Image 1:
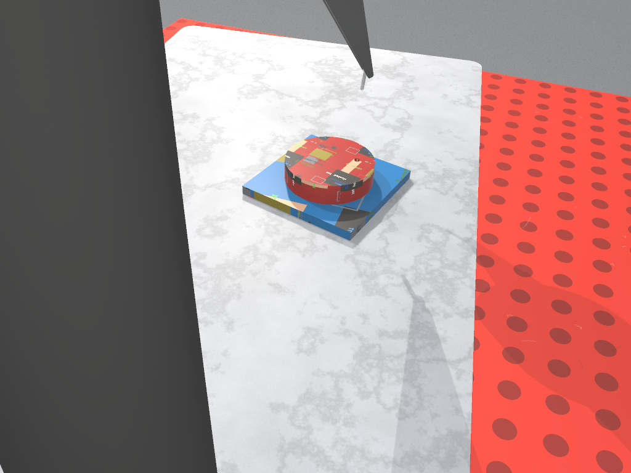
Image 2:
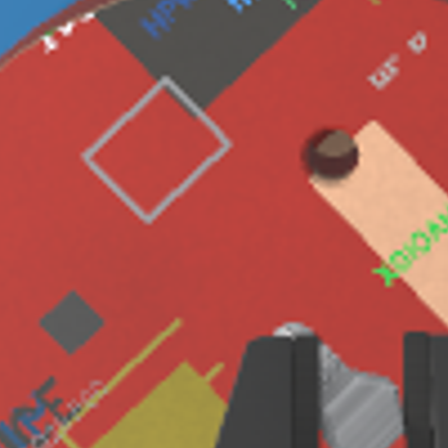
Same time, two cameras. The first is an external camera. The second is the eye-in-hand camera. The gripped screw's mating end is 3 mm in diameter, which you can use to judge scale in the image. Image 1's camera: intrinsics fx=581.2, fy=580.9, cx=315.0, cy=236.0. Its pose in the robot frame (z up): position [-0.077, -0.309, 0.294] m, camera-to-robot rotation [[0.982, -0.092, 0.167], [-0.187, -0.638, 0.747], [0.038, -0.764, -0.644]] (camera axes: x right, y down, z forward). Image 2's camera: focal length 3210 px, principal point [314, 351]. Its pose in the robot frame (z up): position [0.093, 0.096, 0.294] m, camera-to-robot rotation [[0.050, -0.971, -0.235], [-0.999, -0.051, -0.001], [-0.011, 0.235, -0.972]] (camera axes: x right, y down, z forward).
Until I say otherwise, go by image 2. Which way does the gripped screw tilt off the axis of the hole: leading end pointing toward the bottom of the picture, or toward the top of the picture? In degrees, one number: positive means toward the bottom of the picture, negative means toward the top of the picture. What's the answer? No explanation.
0

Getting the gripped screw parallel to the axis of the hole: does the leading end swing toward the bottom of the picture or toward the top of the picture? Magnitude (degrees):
0°

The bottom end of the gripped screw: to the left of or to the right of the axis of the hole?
left

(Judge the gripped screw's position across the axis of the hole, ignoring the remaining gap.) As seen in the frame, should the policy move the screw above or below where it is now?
Above

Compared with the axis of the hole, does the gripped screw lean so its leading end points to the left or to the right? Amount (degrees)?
14° left

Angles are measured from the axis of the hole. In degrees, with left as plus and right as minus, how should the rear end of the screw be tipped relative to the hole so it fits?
+14°
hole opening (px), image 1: [357, 159]
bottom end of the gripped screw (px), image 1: [361, 89]
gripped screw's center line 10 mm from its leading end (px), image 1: [363, 78]
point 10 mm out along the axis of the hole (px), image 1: [358, 149]
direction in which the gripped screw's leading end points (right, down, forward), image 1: [-0.10, 0.59, 0.80]
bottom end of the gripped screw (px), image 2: [291, 344]
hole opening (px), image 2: [333, 156]
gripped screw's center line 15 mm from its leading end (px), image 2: [345, 399]
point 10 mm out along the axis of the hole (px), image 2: [332, 178]
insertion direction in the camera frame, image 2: [0.01, -0.23, 0.97]
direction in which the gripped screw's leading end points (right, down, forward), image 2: [-0.22, -0.22, 0.95]
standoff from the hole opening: 63.8 mm
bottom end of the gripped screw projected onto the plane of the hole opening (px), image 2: [305, 168]
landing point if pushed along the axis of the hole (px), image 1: [355, 158]
